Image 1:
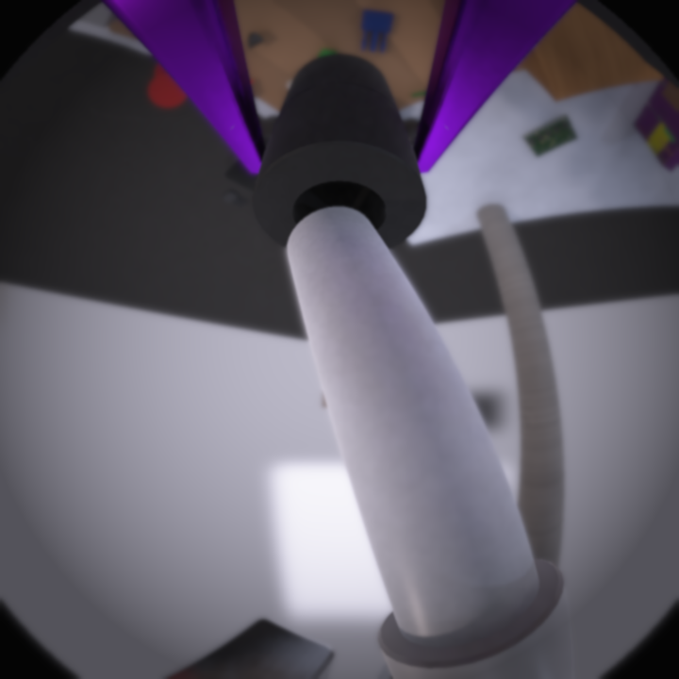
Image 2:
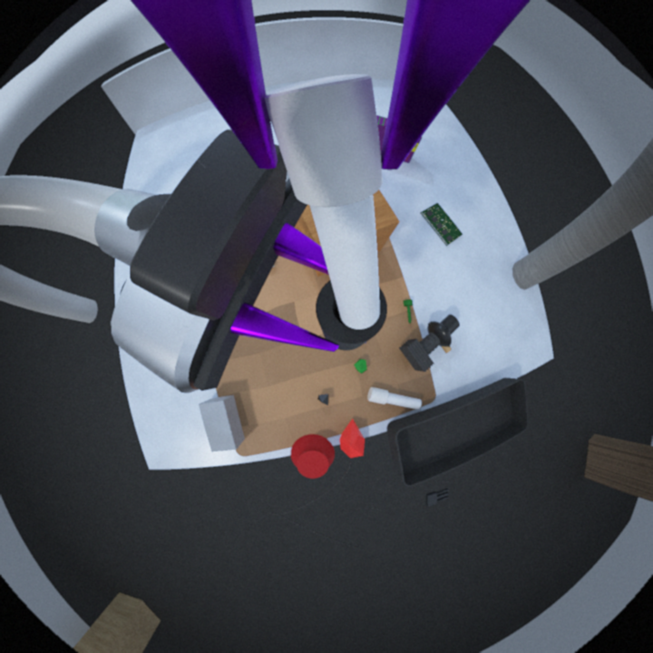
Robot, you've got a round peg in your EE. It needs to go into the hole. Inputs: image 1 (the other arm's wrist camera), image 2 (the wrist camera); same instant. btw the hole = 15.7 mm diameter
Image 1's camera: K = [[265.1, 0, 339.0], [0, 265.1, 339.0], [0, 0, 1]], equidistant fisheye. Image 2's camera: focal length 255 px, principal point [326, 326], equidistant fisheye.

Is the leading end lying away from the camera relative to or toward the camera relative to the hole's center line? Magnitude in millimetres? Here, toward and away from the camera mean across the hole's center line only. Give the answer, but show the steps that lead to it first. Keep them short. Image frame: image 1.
Image 1: leading end at [329, 241], hole at [339, 215]
Image 2: leading end at [360, 313], hole at [351, 307]
Let g be the gap along the axis, d the offset away from image 1's camera, and s the offset to the right in image 1
s ≈ -1.6 mm
In image 1 it looks 4.7 mm out along the axis: 0.75 g + 0.67 d + 0.02 s = 4.7
In image 2 it looks 3.8 mm across the axis (right is positive): 0.99 d + 0.15 s = 3.8
Solving: g = 2.7 mm, d = 4.1 mm
=> 4.1 mm away
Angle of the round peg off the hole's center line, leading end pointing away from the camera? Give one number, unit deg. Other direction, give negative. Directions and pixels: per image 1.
18
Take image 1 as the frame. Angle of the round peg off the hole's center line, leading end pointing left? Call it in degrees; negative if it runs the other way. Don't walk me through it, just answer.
16
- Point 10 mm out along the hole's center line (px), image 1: [339, 265]
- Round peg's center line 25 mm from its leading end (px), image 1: [383, 366]
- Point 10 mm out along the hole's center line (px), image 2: [353, 301]
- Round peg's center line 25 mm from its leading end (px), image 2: [353, 270]
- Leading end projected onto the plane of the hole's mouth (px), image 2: [359, 315]
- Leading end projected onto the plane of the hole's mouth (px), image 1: [329, 229]
